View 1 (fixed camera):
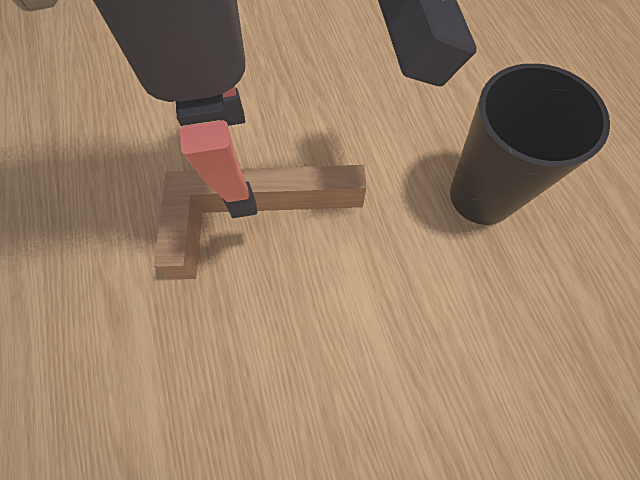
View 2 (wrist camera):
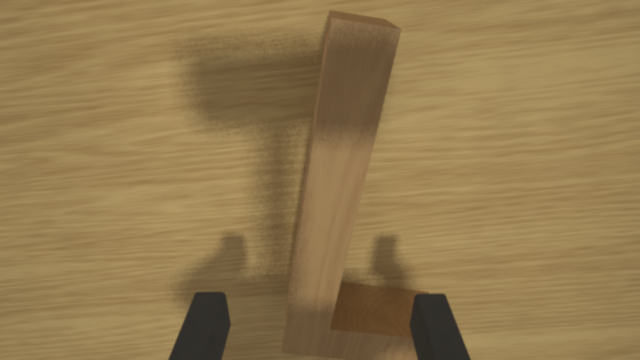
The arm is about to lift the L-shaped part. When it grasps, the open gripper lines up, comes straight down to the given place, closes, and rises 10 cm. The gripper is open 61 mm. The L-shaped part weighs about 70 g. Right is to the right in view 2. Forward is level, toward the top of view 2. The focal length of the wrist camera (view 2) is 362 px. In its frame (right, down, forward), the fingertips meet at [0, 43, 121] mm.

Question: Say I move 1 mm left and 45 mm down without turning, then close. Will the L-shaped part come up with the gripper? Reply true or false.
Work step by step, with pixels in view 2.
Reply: Open fingertips: [248, 229] and [386, 229]
Their height above the table: 9 mm
Way in: clear.
The fingers overlap it by 21 mm from their tips.
Width at the pads: 21 mm
Once gripped, the pads press on it head-on.
Weight: about 70 g
Center of mass: [342, 244], 9 mm horizontally from the middle of where it's gripped
The pads can hold that.
Answer: true

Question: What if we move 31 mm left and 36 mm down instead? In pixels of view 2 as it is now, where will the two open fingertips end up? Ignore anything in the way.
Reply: [174, 239] and [319, 240]

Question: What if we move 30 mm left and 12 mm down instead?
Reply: [153, 282] and [321, 283]

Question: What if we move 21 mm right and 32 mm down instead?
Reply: [297, 247] and [446, 248]
